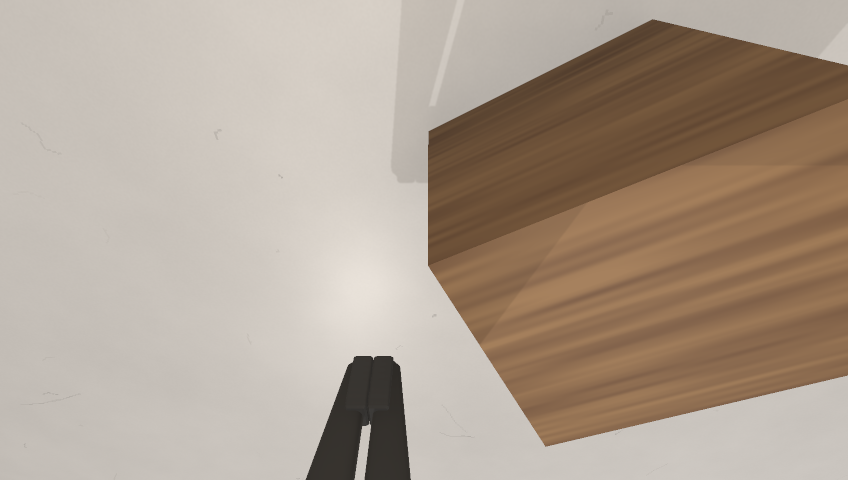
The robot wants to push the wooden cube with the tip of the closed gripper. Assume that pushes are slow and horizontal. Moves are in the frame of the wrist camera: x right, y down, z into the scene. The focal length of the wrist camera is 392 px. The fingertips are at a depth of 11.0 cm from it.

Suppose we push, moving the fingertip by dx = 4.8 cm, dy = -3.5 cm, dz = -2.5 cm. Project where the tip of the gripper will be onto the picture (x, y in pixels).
(579, 242)

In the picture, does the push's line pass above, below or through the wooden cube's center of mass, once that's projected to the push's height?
Above it

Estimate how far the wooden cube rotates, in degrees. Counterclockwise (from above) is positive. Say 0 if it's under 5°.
-9

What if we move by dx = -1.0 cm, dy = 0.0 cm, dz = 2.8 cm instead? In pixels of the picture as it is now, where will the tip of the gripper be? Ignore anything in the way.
(356, 340)

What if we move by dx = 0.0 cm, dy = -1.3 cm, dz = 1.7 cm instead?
(381, 308)

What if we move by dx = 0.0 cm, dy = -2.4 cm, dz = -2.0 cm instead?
(363, 288)

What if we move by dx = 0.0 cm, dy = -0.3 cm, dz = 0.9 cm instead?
(378, 344)

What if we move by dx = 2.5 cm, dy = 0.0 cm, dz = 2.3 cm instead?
(456, 344)
